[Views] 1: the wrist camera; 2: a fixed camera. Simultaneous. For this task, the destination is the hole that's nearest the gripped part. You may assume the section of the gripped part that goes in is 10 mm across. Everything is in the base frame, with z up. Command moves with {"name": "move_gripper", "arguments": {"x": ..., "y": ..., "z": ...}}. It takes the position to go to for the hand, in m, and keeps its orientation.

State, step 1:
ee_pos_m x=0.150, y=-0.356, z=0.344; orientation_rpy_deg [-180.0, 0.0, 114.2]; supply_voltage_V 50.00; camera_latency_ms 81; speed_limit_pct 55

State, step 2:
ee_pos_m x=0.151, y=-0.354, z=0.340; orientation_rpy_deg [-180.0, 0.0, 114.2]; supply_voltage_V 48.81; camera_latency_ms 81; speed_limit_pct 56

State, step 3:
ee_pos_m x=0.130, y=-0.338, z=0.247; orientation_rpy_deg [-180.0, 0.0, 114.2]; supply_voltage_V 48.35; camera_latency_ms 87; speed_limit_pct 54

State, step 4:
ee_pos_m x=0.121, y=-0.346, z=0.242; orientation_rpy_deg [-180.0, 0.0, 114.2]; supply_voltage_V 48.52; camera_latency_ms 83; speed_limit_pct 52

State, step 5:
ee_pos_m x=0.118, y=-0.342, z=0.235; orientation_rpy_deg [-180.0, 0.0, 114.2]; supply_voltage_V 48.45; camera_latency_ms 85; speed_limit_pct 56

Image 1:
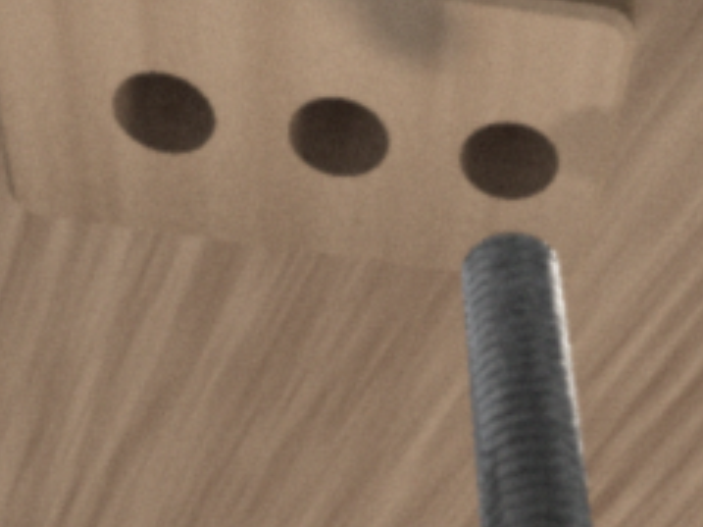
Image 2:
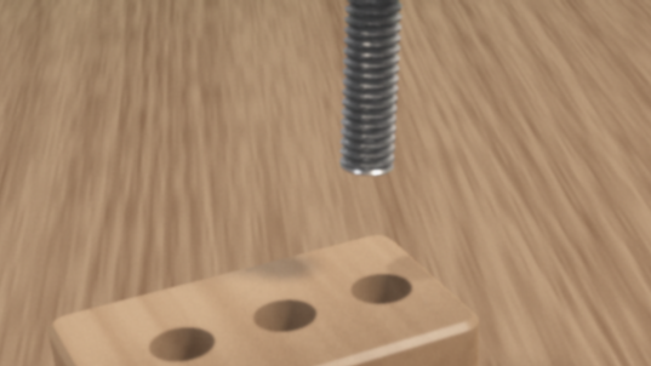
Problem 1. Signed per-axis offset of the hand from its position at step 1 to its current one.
x=-0.032, y=0.014, z=-0.109
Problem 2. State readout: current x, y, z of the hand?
x=0.118, y=-0.342, z=0.235
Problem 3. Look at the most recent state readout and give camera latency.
85 ms
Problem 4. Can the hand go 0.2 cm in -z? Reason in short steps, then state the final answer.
Now at x=0.118, y=-0.342, z=0.235
Move by x=0.000, y=0.000, z=-0.002
x: 0.118 + 0.000 = 0.118
y: -0.342 + 0.000 = -0.342
z: 0.235 - 0.002 = 0.233
Final answer: {"name": "move_gripper", "arguments": {"x": 0.118, "y": -0.342, "z": 0.233}}
